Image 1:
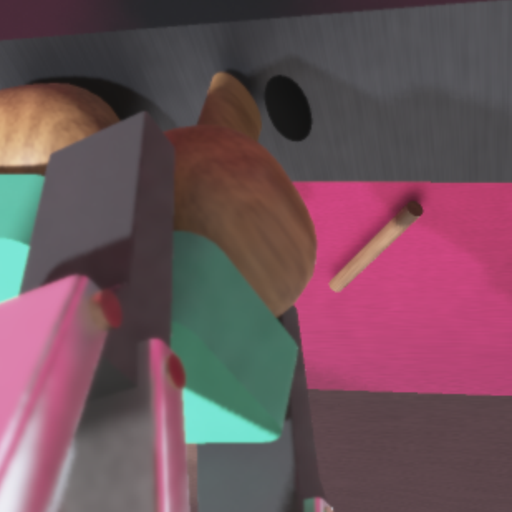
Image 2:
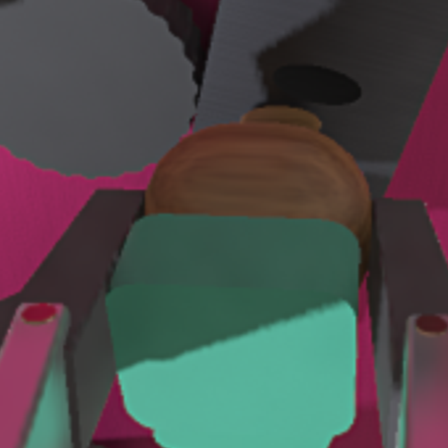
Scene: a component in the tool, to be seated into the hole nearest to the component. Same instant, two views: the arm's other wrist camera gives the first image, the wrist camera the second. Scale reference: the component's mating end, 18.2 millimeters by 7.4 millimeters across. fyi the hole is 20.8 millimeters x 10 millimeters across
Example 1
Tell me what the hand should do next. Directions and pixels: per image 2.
Swing the component's back end 3° right, pivoting on its tip. Roll it 16° clockwise, as seen from its back end. Shift the component 8.0 mm right and 7.9 mm closer to the camera. Then push it straight in.

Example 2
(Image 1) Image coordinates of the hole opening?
[288, 109]

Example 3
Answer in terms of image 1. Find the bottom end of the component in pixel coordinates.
[238, 101]

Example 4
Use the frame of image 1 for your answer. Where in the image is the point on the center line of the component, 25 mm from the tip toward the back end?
[211, 185]

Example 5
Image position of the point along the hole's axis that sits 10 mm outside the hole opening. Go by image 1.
[279, 143]

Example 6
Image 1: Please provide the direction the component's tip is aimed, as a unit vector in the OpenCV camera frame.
[0.26, -0.78, 0.57]

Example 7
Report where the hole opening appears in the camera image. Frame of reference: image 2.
[317, 85]

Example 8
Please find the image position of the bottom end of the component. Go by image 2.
[280, 119]

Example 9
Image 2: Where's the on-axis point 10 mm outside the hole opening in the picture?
[317, 110]

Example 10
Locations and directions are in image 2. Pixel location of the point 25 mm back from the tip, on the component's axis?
[268, 187]

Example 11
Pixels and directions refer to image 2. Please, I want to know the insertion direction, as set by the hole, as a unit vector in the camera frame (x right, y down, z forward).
[-0.01, -0.63, 0.78]

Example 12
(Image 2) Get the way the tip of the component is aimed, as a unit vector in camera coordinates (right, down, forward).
[0.05, -0.60, 0.80]

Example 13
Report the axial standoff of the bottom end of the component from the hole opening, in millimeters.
3.2

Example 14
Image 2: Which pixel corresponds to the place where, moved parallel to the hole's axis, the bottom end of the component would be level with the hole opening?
[281, 111]

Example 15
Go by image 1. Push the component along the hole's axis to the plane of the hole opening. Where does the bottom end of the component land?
[241, 91]
